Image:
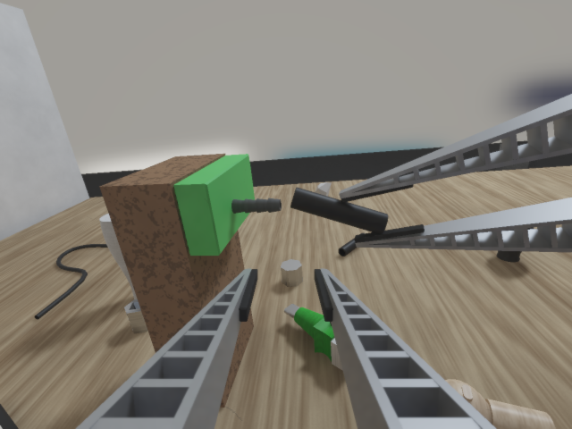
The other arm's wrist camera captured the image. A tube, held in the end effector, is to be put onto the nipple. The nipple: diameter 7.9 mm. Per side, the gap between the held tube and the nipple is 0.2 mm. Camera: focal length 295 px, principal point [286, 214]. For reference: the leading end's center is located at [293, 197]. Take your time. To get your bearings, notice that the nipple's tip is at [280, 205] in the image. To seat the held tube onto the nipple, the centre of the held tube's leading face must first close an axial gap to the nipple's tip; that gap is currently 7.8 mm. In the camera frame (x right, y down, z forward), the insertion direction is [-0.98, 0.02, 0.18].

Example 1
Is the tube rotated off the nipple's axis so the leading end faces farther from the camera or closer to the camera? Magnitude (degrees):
Closer, 7 deg
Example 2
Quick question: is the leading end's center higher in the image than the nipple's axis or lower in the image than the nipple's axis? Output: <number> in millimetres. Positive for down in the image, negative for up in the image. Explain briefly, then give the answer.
Leading end at [293, 197], nipple at [280, 205]
Gap along the axis ≈ 7.8 mm
Pushed straight on, it lands at [278, 197]
Its miss has a component of 7.3 px up in the image
Scale that way ≈ 1.9 px/mm
Offset = 7.3 / 1.9 = 3.8 mm
Answer: -3.8
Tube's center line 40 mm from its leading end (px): [368, 219]
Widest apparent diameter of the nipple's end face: 12 px
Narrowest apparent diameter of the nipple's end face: 2 px
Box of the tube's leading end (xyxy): [290, 187, 296, 207]
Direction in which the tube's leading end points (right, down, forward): [-0.96, -0.29, 0.04]
